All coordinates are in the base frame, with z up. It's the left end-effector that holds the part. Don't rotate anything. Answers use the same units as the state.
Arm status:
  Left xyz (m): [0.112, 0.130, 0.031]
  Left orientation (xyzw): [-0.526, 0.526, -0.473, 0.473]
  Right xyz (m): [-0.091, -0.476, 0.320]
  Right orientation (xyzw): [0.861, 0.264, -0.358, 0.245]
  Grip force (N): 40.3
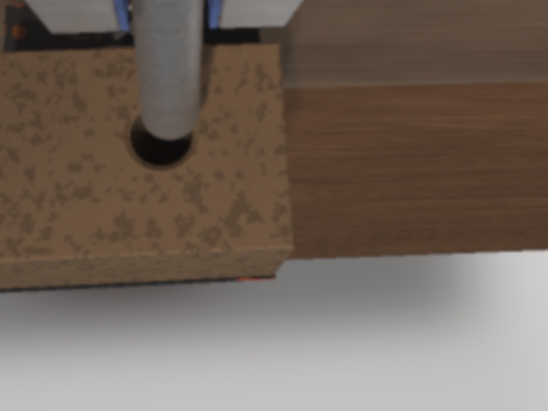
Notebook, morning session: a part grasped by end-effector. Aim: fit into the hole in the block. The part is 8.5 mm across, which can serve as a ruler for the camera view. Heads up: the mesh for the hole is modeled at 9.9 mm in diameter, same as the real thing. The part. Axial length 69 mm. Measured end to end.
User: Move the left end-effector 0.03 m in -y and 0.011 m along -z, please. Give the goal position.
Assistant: [0.112, 0.100, 0.020]
